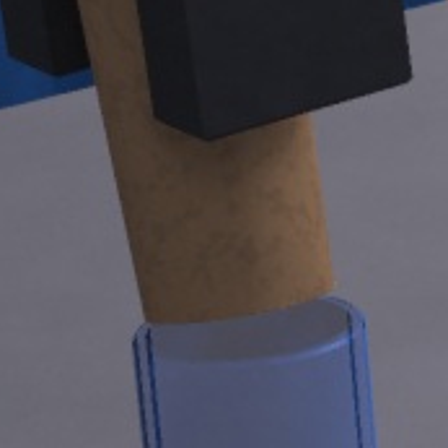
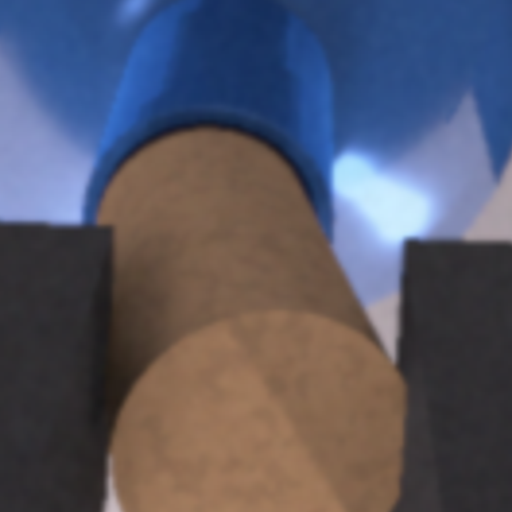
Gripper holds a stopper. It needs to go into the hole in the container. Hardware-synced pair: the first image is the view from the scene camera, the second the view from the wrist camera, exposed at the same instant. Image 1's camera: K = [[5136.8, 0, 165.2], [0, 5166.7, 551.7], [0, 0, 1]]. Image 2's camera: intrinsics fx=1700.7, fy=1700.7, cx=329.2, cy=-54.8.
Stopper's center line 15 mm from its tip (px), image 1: [214, 158]
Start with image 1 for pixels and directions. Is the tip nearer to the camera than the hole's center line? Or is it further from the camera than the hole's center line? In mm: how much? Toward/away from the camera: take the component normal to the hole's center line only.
Nearer, 1 mm
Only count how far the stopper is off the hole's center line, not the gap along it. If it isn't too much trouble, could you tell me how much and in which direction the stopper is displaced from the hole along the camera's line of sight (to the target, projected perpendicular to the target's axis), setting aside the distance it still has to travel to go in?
1 mm toward the camera
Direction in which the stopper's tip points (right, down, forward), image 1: [0.17, 0.97, 0.18]
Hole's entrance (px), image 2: [207, 225]
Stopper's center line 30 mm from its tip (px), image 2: [249, 393]
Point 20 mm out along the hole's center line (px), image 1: [230, 138]
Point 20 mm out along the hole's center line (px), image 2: [193, 323]
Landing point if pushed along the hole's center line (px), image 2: [204, 217]
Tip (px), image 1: [239, 303]
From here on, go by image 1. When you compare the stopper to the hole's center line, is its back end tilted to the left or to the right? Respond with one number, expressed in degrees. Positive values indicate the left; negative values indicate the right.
4.4
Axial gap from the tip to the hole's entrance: 3 mm
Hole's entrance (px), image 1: [248, 327]
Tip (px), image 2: [202, 229]
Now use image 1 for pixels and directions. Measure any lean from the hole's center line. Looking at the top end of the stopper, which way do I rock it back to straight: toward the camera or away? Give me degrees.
Toward the camera, 9.5°
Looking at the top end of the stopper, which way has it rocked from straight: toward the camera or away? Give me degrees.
Away from the camera, 9.5°
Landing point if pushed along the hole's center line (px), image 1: [242, 329]
